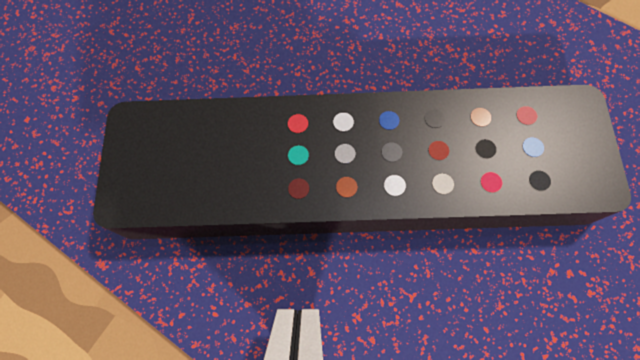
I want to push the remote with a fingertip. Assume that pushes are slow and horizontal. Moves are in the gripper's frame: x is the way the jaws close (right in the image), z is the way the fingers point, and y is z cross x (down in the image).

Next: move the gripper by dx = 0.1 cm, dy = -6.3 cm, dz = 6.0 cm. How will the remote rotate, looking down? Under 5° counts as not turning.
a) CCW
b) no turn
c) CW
c

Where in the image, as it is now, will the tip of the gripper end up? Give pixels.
[305, 96]

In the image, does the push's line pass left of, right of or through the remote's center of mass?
Left of it
